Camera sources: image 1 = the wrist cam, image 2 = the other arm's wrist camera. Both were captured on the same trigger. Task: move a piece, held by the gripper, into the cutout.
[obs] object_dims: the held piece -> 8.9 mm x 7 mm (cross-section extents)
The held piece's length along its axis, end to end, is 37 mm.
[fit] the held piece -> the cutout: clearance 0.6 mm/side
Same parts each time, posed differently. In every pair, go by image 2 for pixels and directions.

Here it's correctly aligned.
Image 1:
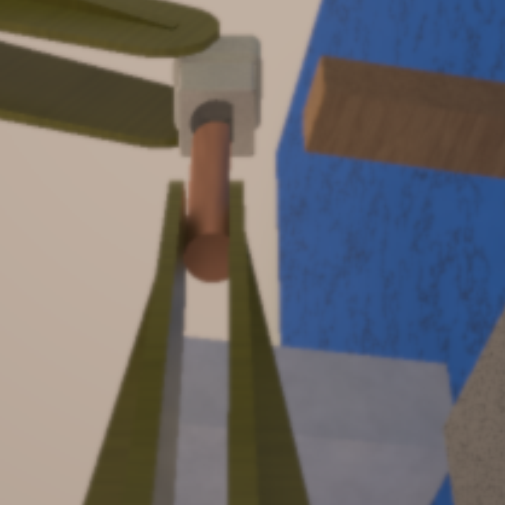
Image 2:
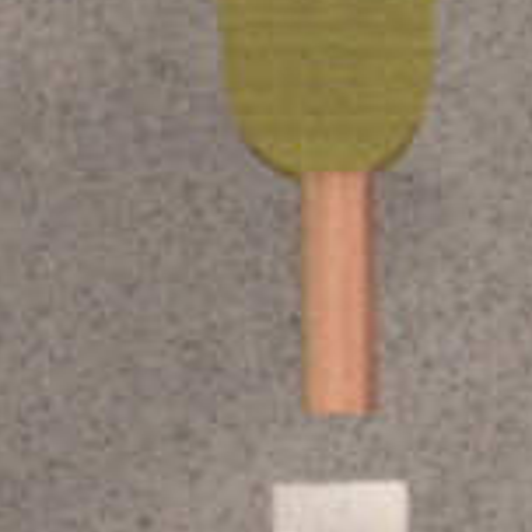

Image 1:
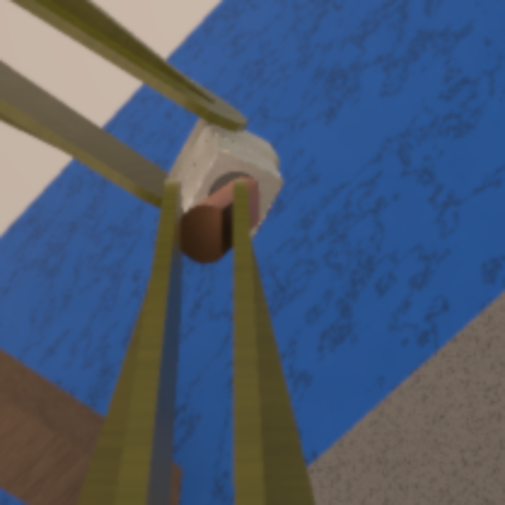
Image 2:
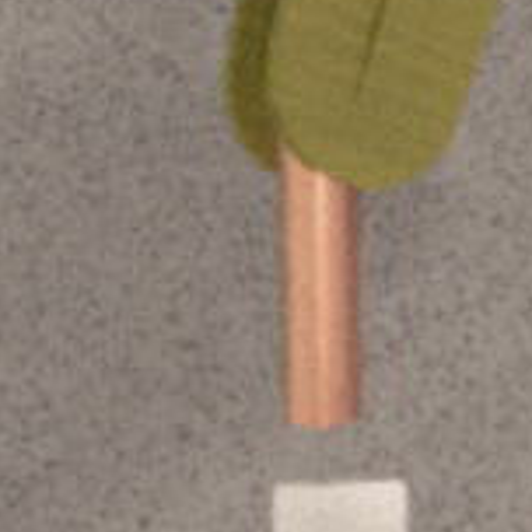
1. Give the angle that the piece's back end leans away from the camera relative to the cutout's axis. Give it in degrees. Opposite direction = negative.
-21
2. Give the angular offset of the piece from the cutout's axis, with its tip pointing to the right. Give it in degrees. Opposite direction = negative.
0
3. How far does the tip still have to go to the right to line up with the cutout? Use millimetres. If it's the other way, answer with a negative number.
+1.8
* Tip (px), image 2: [322, 413]
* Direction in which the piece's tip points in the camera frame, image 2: [0.00, 0.97, 0.24]

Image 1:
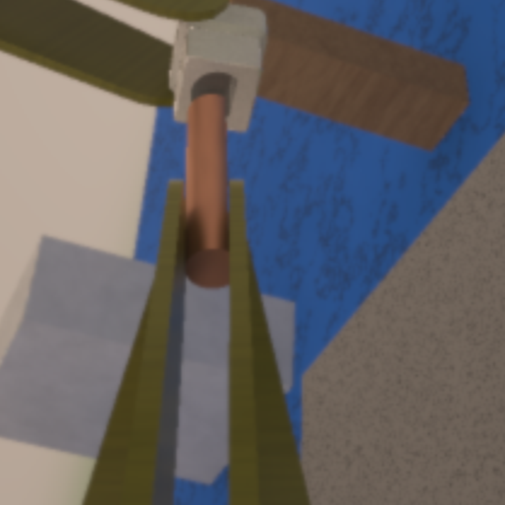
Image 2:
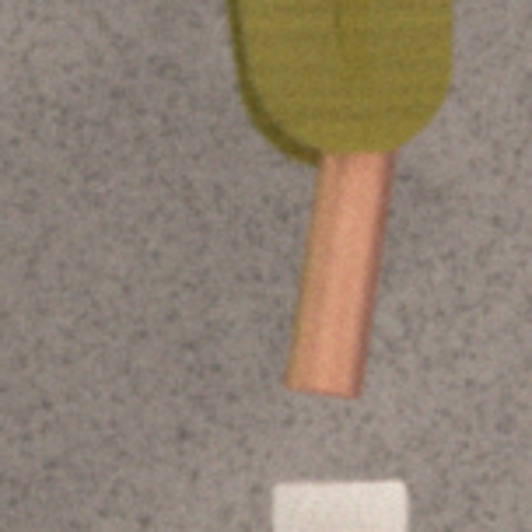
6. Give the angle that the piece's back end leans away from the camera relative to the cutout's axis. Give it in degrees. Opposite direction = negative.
+3
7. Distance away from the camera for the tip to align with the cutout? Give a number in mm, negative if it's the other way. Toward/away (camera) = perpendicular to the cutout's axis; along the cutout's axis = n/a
+1.2
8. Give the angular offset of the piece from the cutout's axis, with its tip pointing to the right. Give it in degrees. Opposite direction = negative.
-9
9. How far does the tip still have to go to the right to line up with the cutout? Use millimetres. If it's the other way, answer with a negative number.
+1.9
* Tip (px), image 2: [322, 393]
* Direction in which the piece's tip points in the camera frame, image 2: [-0.14, 0.98, -0.17]

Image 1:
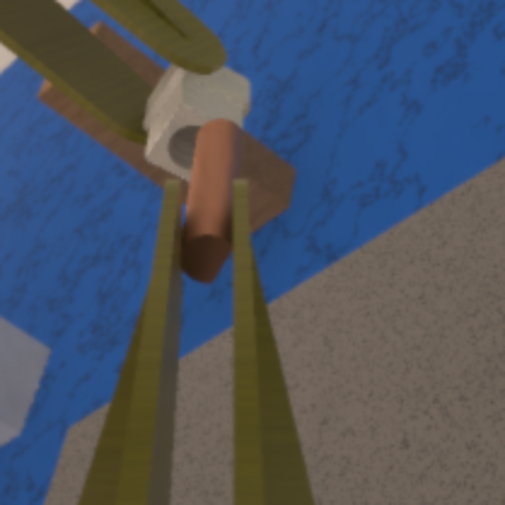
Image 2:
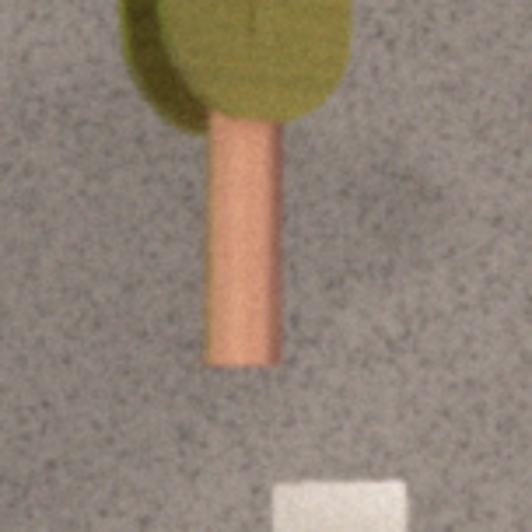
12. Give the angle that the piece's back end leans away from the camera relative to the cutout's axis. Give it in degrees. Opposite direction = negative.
-1
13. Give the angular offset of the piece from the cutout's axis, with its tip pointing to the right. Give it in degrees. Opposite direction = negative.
-1
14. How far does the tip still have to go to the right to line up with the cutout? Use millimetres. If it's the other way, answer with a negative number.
+10.9
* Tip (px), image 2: [241, 364]
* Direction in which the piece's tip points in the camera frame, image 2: [0.00, 1.00, -0.09]

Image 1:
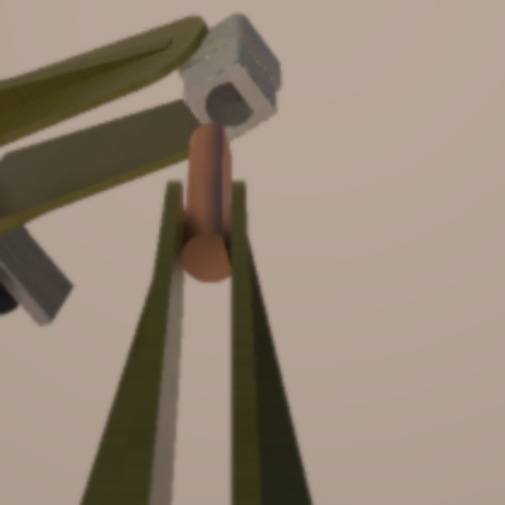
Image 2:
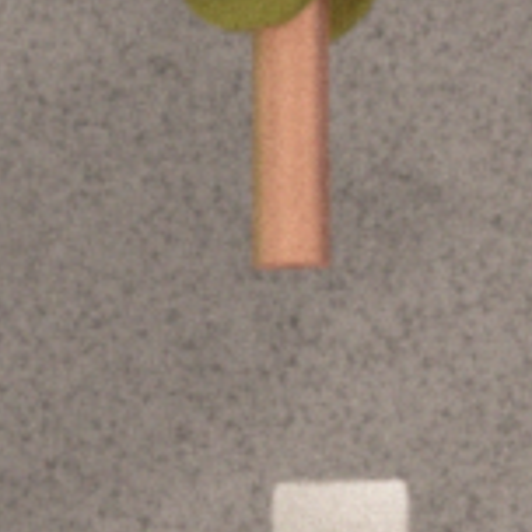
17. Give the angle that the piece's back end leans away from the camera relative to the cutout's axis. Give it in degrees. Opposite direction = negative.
0
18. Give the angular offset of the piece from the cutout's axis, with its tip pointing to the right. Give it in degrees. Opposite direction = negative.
0
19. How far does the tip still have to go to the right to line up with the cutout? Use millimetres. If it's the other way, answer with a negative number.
+5.2
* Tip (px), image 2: [291, 266]
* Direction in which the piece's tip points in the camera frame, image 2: [0.02, 0.99, -0.11]

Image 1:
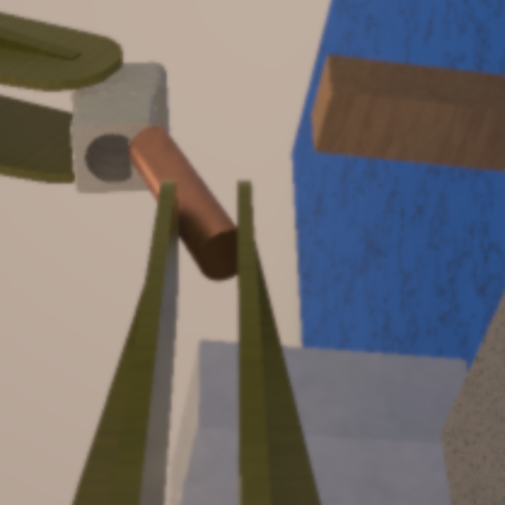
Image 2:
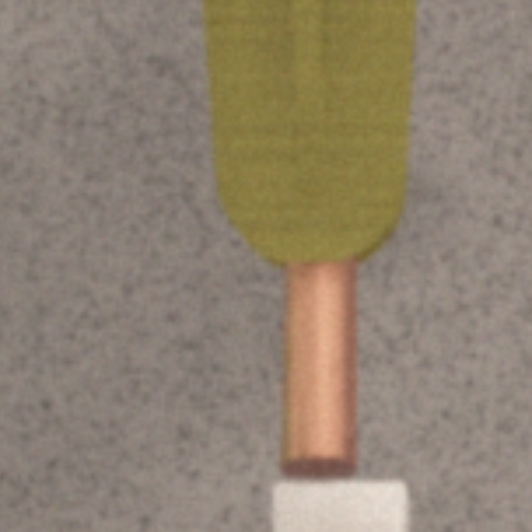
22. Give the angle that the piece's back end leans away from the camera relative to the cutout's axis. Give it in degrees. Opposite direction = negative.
+22
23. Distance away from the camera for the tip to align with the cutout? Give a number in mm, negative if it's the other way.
-7.4
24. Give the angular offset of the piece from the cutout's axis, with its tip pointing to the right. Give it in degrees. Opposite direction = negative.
-1
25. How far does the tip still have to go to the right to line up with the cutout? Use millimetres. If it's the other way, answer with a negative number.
+2.4
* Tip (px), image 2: [318, 469]
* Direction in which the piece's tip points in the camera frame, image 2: [0.02, 0.88, -0.47]
